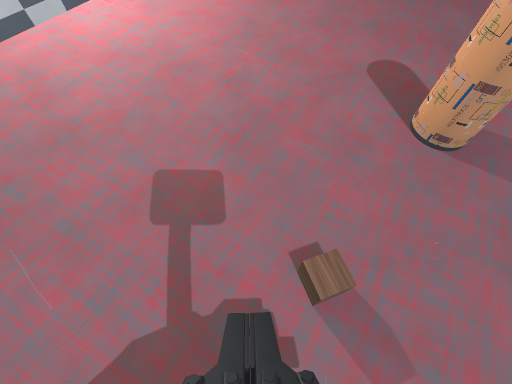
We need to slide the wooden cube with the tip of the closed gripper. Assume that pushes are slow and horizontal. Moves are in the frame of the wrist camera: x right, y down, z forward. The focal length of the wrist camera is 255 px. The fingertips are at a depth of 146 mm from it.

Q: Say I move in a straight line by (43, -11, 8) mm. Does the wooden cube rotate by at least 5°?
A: Yes

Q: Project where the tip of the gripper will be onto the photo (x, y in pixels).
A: (321, 294)
